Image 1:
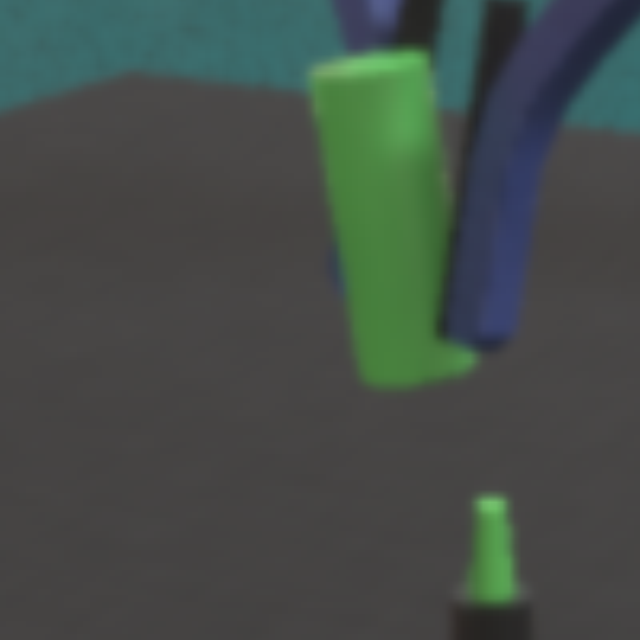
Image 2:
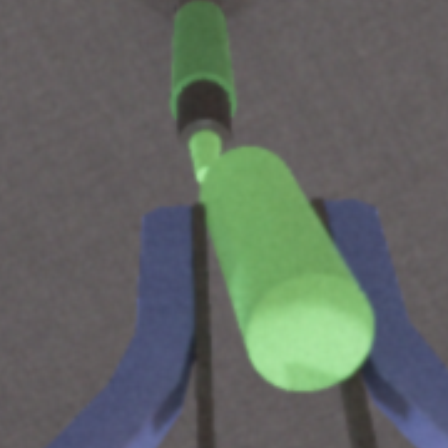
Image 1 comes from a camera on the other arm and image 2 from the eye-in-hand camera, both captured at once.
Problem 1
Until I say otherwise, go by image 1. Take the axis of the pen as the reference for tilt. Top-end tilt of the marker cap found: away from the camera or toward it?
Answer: The top end is tilted 3° away from the camera.
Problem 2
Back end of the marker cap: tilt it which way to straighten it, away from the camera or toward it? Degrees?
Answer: Toward the camera, 3°
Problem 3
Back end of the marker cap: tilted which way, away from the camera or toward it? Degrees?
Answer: Away from the camera, 3°
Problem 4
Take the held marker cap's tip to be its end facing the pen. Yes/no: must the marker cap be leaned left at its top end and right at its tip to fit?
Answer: no
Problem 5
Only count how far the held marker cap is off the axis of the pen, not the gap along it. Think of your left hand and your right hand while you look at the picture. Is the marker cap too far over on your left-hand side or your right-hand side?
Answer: It's too far over on the left-hand side.
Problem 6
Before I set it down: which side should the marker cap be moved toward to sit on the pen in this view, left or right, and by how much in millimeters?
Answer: Right, 7 millimeters
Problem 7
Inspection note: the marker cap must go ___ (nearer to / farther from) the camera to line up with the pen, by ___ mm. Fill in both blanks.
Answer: Nearer to, 1 mm
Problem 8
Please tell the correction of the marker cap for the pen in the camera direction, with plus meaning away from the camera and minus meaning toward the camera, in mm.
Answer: -1 mm
